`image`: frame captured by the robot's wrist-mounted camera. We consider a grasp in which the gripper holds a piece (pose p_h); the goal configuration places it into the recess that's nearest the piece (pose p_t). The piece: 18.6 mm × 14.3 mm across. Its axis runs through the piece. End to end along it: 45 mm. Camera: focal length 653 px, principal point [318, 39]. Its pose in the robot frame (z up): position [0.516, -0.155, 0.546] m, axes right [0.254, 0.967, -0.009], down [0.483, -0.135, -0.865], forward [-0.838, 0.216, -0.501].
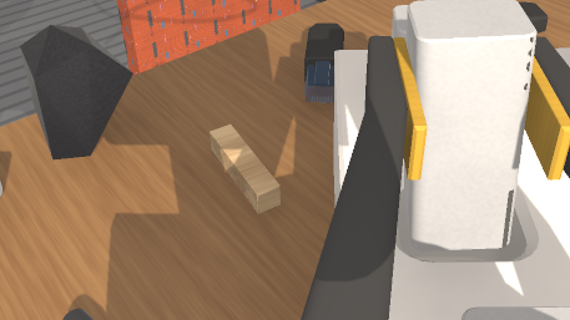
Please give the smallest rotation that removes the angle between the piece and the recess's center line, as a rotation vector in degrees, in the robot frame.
[-2, 1, 0]
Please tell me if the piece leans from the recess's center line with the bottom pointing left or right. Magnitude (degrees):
2 degrees right
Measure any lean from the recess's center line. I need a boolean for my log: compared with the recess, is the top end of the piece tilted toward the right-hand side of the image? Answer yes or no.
no
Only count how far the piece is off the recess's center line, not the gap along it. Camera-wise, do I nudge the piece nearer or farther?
farther
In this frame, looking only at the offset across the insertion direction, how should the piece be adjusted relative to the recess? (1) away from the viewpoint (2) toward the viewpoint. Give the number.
1
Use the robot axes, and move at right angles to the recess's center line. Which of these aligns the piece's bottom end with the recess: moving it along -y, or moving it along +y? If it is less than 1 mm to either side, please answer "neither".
+y
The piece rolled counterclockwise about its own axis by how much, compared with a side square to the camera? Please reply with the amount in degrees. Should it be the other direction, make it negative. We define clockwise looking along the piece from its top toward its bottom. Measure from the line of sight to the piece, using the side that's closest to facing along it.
14
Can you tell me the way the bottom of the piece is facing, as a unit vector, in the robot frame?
[0.02, 0.04, -1.00]
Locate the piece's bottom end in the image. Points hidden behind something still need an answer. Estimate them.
[454, 222]
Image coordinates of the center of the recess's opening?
[459, 213]
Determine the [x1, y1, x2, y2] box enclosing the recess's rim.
[392, 178, 535, 254]
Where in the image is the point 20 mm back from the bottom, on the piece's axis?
[460, 140]
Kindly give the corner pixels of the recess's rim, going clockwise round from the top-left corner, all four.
[392, 179], [507, 178], [535, 253], [403, 254]
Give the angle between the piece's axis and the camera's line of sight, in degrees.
45
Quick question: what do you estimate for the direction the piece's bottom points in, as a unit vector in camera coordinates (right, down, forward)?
[0.05, 0.87, 0.49]
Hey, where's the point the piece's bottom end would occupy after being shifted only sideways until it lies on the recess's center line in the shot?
[460, 205]
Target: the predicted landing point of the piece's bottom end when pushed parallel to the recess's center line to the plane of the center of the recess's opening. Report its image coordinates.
[453, 231]
